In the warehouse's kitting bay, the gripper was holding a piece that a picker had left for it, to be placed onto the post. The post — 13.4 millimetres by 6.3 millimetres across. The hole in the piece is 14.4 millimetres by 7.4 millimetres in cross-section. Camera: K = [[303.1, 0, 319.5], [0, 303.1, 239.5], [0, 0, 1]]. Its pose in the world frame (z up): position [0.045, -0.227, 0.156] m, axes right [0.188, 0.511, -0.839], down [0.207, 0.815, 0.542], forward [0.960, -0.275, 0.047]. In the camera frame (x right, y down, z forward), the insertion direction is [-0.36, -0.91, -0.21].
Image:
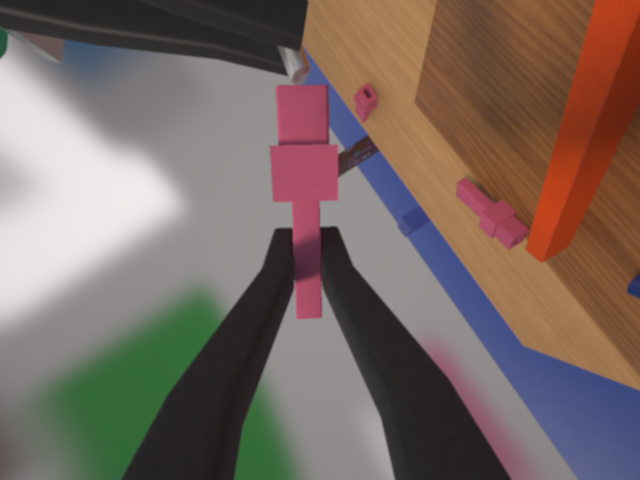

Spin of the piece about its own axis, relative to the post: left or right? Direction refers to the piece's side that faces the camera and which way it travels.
Left

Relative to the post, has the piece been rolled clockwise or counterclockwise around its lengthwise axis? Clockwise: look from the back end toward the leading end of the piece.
Counterclockwise

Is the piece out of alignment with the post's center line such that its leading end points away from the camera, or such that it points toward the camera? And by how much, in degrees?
Away, 3°

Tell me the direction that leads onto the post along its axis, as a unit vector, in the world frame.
[-0.46, -0.87, -0.20]

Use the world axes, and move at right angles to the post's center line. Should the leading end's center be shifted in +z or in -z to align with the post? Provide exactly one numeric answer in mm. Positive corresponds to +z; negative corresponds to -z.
-1.4

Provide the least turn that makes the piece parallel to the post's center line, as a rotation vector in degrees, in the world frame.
[-18, 9, -1]

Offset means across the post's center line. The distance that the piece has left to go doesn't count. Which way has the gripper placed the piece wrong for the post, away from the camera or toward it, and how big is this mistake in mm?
Away from the camera, 3.3 mm.

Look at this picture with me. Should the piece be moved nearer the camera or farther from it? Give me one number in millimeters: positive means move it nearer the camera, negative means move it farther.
+3.3 mm

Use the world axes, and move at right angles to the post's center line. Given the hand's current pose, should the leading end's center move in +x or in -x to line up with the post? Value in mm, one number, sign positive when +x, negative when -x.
-2.9
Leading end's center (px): (302, 95)
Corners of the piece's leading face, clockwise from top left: (275, 84), (328, 84), (324, 103), (281, 104)
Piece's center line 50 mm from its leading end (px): (306, 230)
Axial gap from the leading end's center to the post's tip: 4.0 mm
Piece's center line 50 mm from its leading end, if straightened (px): (349, 221)
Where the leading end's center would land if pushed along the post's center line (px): (298, 84)
